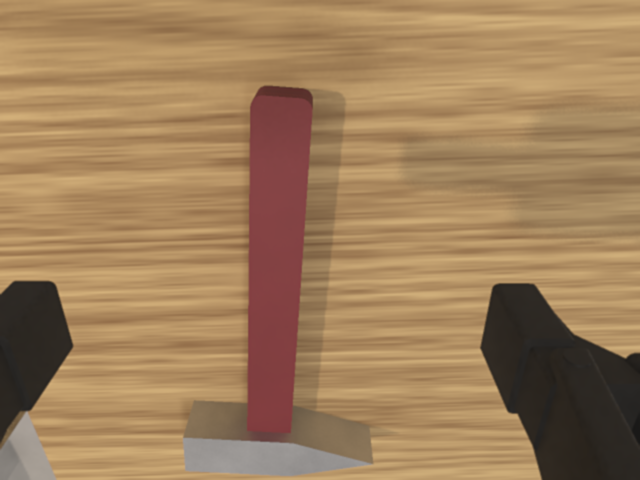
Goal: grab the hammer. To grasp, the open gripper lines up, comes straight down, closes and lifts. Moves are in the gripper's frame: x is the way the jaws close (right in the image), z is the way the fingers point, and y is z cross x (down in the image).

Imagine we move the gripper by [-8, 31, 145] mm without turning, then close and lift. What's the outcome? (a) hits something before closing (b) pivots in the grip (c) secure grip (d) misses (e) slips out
b
